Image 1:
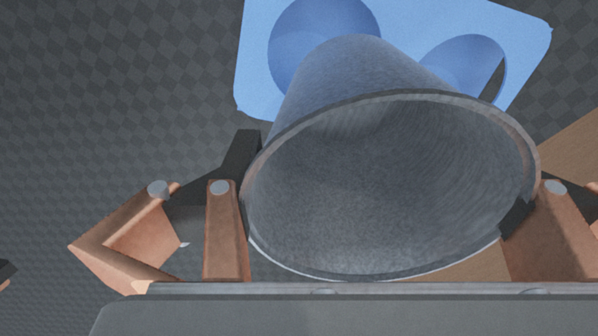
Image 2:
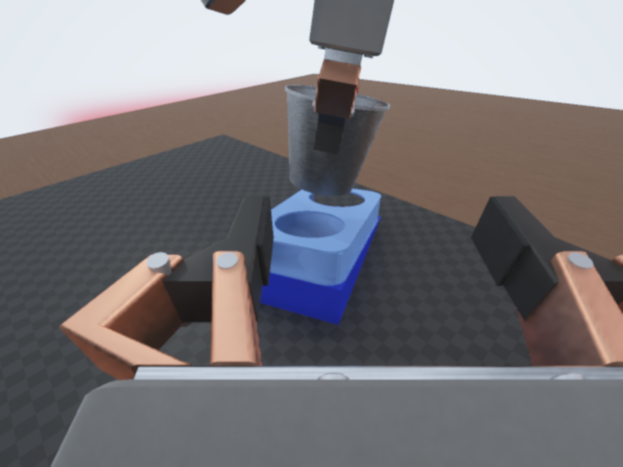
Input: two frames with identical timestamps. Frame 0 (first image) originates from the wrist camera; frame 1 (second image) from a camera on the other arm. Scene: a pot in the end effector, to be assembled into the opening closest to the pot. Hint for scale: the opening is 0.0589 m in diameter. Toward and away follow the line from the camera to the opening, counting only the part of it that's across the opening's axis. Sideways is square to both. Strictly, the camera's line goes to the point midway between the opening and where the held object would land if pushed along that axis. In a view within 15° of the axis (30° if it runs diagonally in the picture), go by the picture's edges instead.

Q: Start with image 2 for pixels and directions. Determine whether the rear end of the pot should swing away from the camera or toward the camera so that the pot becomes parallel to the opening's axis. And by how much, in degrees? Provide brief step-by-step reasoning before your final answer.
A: If it were straight, the pot would be seen about 75° from end-on
It's seen about 69° from end-on
Its rear end leans 75 - 69 = 6° toward the camera, so its leading end points away from the camera
Final answer: 6° away
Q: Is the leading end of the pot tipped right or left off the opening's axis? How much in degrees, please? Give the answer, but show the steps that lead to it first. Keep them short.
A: Leading end at (321, 182)
20 mm back along its center line: (325, 158)
If it were straight, that would be at (322, 157)
The difference has a component of 3.3 px right
At about 1.29 px/mm, that's 3.3 / 1.29 = 2.6 mm
Its rear end leans asin(2.6 / 20) = 7° that way, so its leading end points left
Final answer: 7° left
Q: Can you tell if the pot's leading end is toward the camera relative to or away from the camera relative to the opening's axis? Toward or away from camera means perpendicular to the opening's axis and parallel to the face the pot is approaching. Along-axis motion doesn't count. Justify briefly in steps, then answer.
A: Image 2: leading end at (321, 182), opening at (309, 223)
Image 1: leading end at (349, 94), opening at (325, 56)
Let g be the gap along the axis, d the offset away from image 2's camera, and s the offset to the right in image 2
s ≈ 7.9 mm
In image 2 it looks 32.8 mm out along the axis: 0.92 g + 0.38 d - 0.01 s = 32.8
In image 1 it looks 0.7 mm across the axis (right is positive): 0.88 d - 0.47 s = 0.7
Solving: g = 33.7 mm, d = 5.0 mm
Final answer: Away
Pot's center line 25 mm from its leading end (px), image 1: (357, 128)
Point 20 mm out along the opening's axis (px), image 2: (310, 200)
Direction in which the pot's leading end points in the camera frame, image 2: [-0.16, 0.85, 0.51]
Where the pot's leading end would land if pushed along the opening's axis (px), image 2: (319, 221)
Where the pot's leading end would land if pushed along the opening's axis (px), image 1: (335, 71)
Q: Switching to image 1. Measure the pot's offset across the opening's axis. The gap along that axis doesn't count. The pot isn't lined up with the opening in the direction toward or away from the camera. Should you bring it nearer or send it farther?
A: Nearer
